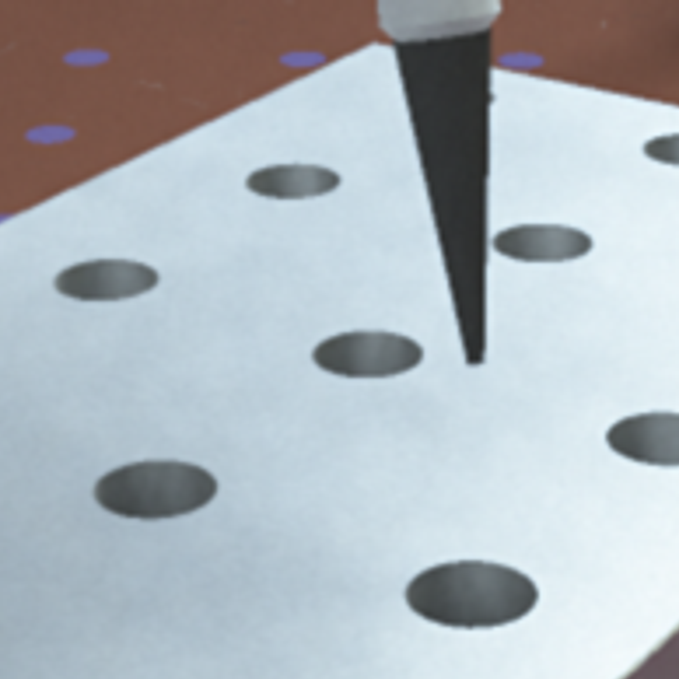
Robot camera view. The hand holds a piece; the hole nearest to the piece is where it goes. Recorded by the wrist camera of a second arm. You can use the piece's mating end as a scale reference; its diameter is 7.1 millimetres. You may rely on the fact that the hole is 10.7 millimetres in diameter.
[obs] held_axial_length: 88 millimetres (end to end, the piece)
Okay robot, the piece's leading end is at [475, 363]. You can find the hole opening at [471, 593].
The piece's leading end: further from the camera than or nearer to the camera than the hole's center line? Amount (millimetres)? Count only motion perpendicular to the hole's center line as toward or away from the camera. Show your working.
Tip at [475, 363], hole at [471, 593]
Gap along the axis ≈ 17.7 mm
Pushed straight in, it lands at [472, 573]
Its miss has a component of 20.4 px further from the camera
Scale that way ≈ 6.37 px/mm
Offset = 20.4 / 6.37 = 3.2 mm
So: further, 3.2 mm

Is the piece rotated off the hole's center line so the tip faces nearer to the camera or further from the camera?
nearer

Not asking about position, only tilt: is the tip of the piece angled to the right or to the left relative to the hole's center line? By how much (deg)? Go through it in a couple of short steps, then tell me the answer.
Tip at [475, 363]
20 mm back along its center line: [445, 73]
If it were straight, that would be at [480, 84]
The difference has a component of 35.6 px to the left
At about 14.38 px/mm, that's 35.6 / 14.38 = 2.5 mm
Its back end leans asin(2.5 / 20) = 7° that way, so its tip points to the right
So: right, 7°
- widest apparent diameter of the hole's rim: 134 px
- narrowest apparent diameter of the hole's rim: 68 px
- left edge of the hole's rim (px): [404, 593]
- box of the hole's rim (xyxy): [404, 560, 538, 629]
